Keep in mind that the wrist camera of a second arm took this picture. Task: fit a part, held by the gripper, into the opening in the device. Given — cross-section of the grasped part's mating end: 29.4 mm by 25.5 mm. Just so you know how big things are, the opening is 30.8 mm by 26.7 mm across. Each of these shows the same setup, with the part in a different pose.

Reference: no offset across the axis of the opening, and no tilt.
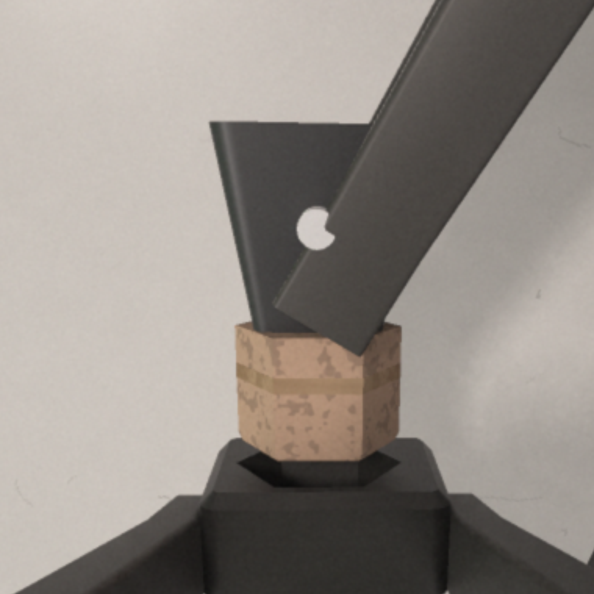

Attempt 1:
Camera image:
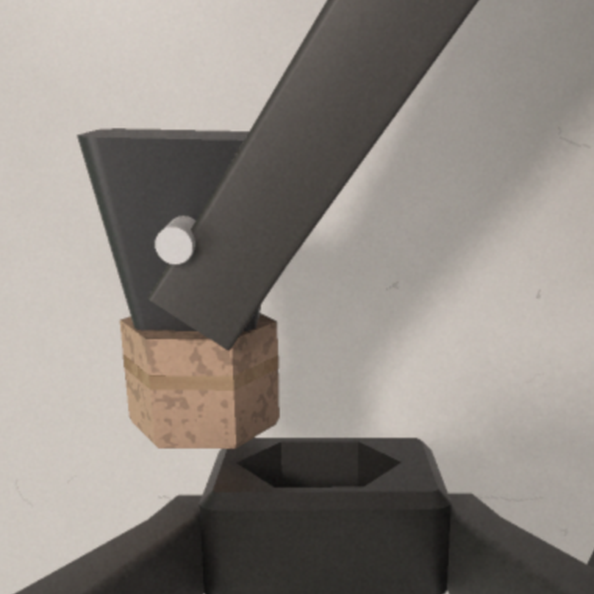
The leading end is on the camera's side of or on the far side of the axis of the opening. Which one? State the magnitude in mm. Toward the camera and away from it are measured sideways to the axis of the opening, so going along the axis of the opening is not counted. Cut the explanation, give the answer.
Far side, 15.5 mm
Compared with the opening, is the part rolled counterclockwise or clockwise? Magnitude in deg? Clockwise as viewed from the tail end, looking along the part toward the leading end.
0 degrees
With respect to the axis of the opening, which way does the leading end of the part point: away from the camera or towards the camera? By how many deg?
Away, 6 degrees

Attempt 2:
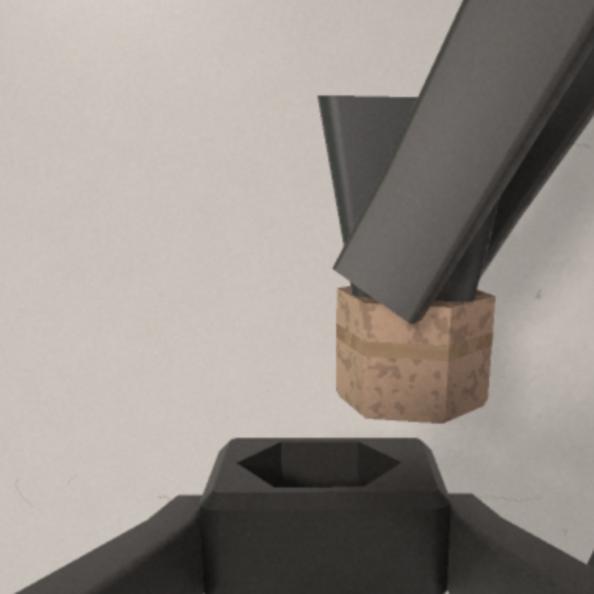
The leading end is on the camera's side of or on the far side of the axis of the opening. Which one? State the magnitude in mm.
Far side, 9.5 mm
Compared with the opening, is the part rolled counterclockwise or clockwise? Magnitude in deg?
Clockwise, 11 degrees
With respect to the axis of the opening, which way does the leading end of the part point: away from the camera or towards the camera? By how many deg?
Away, 3 degrees

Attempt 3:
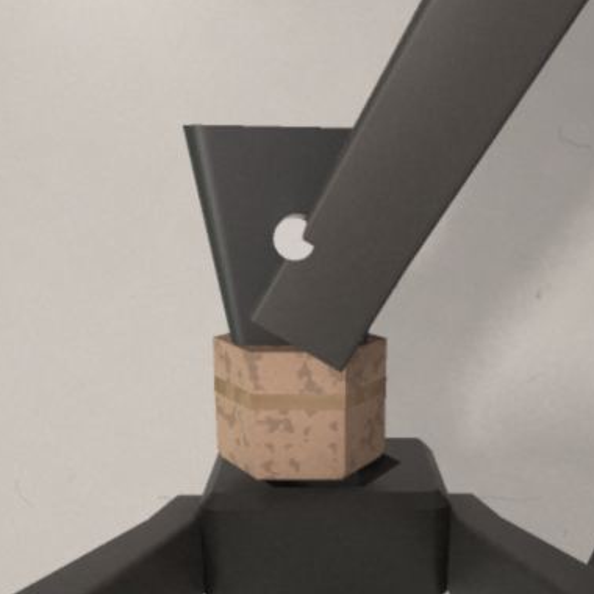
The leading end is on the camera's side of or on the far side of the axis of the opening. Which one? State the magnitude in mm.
Camera's side, 6.8 mm
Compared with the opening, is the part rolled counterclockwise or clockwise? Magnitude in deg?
0 degrees
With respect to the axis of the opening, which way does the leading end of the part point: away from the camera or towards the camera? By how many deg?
0 degrees

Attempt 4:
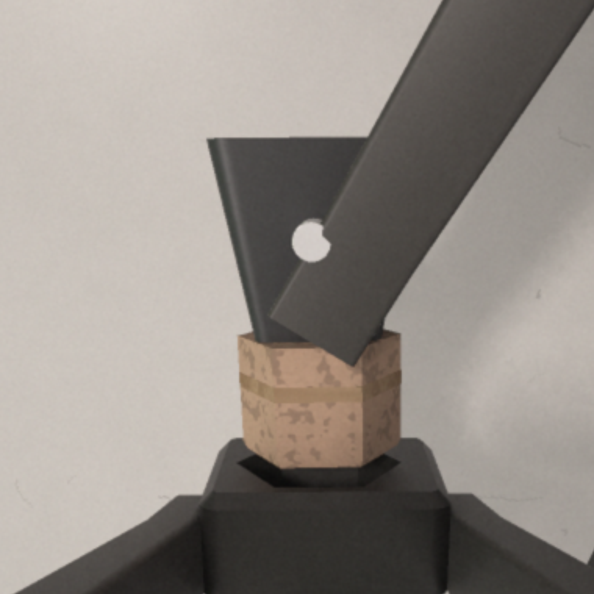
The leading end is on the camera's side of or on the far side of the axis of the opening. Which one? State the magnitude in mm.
Far side, 2.1 mm
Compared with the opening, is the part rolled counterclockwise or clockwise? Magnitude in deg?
Clockwise, 1 degree
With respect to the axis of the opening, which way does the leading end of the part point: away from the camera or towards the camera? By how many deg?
0 degrees

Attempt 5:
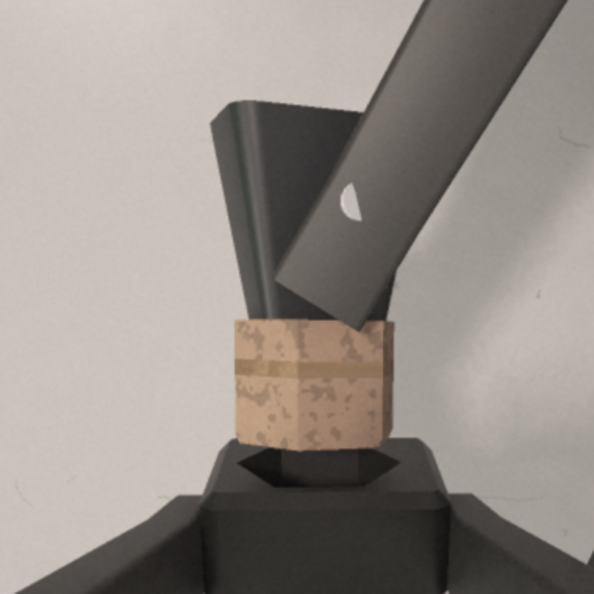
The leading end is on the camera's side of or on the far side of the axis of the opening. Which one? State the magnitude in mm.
Camera's side, 4.3 mm
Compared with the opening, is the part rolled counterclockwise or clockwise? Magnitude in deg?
Counterclockwise, 18 degrees
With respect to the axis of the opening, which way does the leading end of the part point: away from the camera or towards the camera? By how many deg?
Towards, 10 degrees
